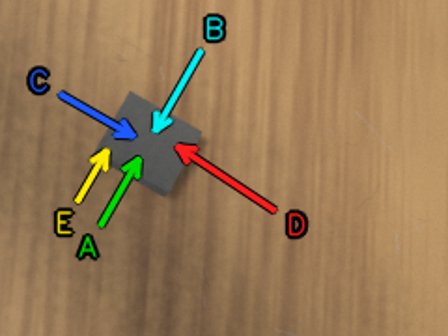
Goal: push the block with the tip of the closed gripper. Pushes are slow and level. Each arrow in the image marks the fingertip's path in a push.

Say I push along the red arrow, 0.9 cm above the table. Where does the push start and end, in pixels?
From (273, 210) to (178, 147)

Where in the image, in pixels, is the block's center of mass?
(147, 144)

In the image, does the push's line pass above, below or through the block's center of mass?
Above it

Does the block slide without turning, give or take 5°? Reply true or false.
false
